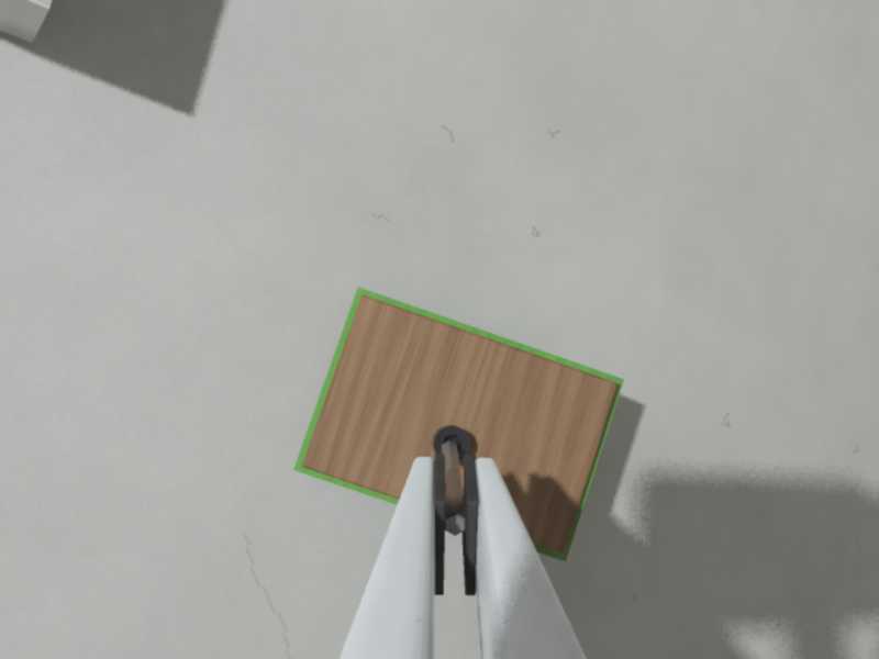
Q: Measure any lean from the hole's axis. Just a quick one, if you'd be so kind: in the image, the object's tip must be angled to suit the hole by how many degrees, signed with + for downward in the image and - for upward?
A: +10°
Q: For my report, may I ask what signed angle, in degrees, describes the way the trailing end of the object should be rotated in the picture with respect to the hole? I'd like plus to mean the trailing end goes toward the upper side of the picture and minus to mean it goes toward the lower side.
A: +10°
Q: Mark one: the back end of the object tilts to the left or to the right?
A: left
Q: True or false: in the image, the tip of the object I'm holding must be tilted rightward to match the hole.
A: False
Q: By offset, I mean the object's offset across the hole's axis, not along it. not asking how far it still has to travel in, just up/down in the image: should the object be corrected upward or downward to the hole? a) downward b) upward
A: b
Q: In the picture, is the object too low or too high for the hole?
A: It's too low in the picture.
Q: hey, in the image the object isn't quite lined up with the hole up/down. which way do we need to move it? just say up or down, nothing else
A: up
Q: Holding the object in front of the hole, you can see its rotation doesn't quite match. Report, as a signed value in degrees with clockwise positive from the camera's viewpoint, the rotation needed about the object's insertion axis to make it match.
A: +18 degrees
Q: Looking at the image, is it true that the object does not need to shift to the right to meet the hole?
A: No
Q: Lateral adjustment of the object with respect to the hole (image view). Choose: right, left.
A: Right
